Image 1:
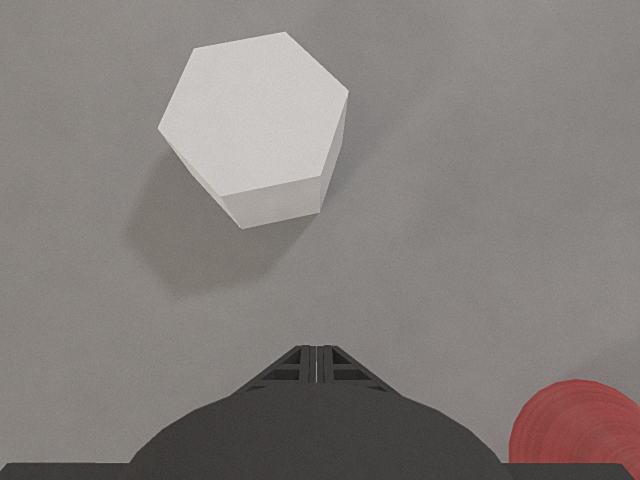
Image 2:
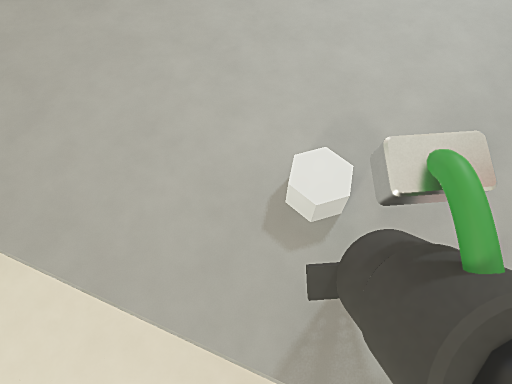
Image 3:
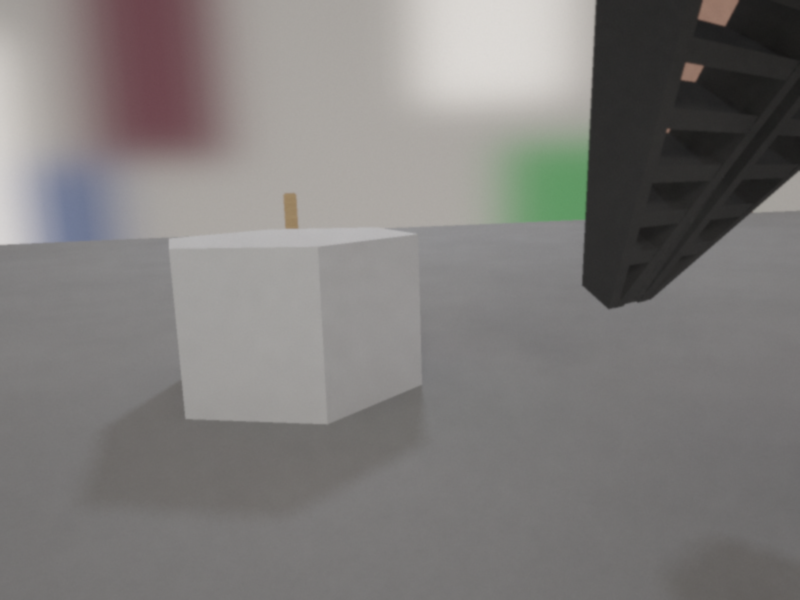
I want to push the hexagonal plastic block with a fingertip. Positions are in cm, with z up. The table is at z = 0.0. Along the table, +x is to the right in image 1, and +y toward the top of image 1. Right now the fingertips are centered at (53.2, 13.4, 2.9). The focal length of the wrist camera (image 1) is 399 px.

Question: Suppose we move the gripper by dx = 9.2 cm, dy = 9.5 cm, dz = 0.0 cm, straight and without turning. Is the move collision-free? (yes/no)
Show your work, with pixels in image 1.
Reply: Path of the gripper's tip: (316, 354) to (576, 77)
Height above the table: 2.9 cm to 2.9 cm
Nothing is in the way.
Answer: yes

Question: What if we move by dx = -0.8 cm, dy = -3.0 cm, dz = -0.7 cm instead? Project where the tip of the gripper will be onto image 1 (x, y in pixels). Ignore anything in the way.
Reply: (290, 461)

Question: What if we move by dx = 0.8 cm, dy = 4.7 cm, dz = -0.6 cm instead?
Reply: (340, 209)
